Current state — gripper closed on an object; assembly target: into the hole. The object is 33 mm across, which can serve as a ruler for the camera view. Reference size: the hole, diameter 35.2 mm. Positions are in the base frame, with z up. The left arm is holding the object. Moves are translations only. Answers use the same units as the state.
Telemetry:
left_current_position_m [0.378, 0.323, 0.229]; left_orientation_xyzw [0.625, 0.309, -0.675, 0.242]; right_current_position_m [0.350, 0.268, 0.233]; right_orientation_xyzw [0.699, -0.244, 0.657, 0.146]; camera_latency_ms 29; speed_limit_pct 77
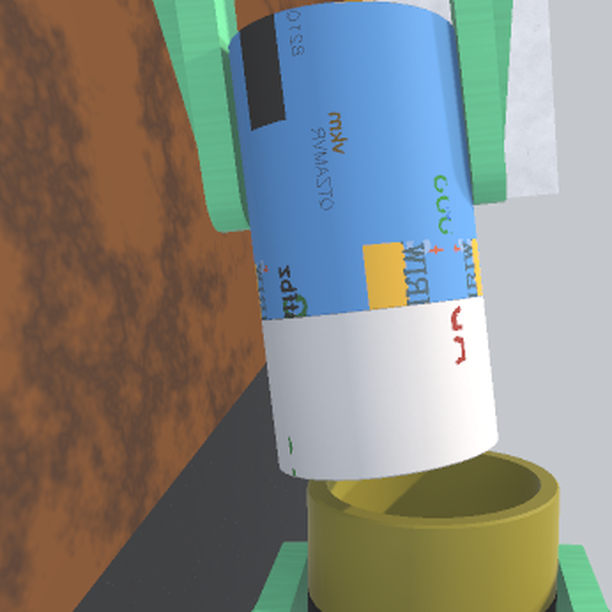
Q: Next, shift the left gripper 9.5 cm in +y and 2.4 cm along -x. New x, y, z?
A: [0.354, 0.418, 0.229]
